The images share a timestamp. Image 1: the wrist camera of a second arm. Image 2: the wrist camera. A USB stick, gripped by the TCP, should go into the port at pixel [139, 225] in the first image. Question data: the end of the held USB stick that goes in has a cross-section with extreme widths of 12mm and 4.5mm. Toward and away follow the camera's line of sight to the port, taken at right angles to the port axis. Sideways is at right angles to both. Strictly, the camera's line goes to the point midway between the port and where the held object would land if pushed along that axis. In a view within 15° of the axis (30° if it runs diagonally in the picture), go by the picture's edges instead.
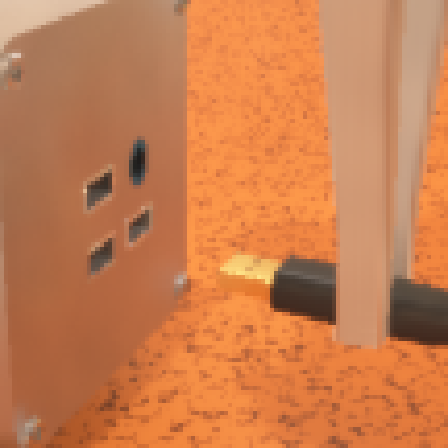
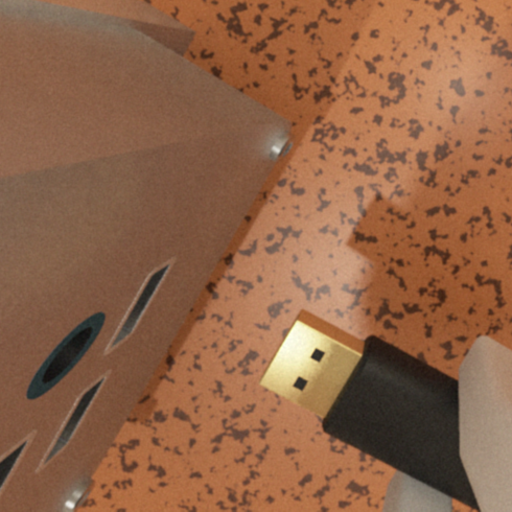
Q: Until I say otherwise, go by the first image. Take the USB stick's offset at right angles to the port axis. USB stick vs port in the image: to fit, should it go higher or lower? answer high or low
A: high
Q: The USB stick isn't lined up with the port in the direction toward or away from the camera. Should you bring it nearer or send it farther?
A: Nearer
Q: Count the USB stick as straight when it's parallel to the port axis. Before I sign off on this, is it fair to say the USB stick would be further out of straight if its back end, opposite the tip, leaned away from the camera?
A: Yes
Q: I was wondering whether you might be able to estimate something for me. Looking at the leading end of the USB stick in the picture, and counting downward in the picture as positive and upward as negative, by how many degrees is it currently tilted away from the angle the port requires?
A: -5°
